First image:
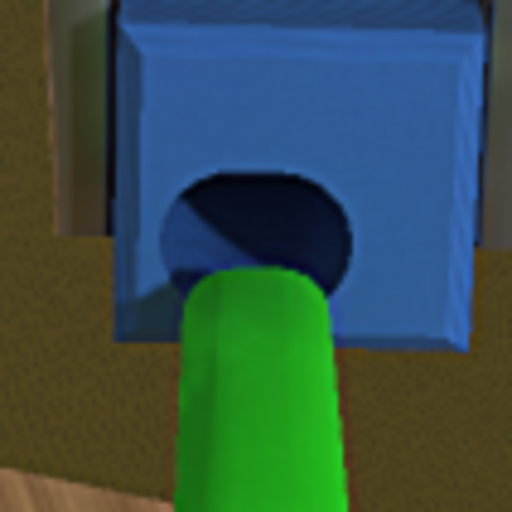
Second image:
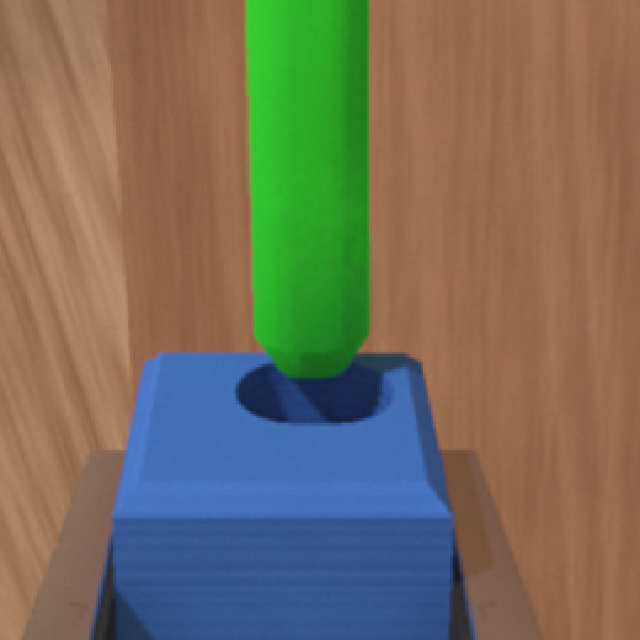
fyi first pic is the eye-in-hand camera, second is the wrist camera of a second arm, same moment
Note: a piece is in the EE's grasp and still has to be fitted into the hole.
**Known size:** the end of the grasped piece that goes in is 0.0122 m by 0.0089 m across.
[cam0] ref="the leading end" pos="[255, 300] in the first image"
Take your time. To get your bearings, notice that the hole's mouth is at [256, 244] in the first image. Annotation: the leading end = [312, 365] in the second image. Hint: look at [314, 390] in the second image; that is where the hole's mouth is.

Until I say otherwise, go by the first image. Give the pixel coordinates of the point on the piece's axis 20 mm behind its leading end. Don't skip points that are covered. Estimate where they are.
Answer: [258, 401]
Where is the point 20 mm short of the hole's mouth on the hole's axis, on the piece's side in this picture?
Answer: [254, 339]
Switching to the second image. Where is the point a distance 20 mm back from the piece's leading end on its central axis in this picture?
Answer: [310, 187]
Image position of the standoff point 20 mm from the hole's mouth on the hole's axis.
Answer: [315, 207]
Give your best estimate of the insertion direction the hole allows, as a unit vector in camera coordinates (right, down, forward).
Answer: [0.00, 0.97, 0.25]
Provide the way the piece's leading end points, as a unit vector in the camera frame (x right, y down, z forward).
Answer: [0.02, 0.97, 0.25]
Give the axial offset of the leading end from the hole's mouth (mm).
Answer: 0.2
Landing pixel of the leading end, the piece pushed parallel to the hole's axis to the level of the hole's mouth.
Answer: [312, 367]
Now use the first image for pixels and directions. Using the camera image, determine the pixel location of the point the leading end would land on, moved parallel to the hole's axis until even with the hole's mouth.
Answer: [255, 299]
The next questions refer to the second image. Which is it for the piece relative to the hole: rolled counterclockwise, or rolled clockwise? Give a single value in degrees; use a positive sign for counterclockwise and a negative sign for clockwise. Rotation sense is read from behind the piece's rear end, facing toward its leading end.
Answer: +2
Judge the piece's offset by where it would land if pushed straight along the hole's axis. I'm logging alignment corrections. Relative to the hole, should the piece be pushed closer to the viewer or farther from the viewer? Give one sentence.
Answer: It should be pushed closer to the viewer.
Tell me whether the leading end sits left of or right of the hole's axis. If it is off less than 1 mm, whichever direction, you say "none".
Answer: none
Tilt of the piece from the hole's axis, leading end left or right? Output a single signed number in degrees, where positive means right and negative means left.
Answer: +1
